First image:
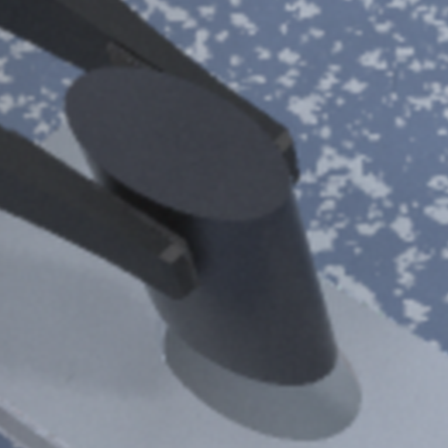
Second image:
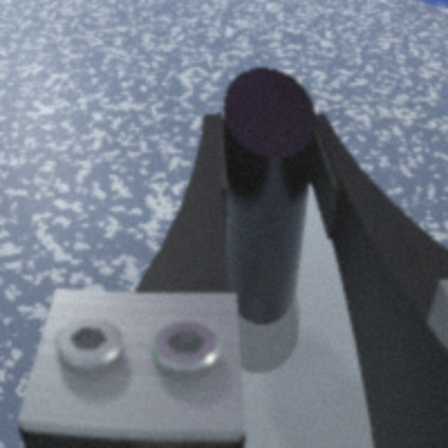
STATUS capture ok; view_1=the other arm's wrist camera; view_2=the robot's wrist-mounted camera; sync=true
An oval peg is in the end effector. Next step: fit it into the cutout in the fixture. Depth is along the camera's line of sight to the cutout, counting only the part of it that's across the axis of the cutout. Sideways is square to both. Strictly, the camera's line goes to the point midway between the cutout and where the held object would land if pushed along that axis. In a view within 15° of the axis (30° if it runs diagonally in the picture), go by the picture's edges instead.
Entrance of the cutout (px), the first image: (257, 361)
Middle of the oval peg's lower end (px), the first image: (240, 314)
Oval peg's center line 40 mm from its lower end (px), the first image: (180, 155)
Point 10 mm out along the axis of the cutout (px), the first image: (245, 330)
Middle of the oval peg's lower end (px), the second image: (258, 266)
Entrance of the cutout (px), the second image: (255, 309)
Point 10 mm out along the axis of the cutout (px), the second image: (258, 281)
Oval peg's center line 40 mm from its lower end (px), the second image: (268, 120)
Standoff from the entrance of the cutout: 14.8 mm
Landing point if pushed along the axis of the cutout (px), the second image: (255, 308)
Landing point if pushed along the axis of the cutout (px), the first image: (258, 362)
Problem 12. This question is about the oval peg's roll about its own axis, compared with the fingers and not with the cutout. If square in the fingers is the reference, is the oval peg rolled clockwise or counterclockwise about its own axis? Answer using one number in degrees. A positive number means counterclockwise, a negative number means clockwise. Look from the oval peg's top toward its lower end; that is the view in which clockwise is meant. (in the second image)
-1.3
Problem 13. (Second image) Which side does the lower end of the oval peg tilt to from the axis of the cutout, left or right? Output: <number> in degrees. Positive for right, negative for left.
0.0
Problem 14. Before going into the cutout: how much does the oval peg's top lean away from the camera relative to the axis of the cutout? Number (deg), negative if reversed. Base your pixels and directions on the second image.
0.0
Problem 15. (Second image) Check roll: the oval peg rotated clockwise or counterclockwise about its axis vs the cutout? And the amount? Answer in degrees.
0.0°
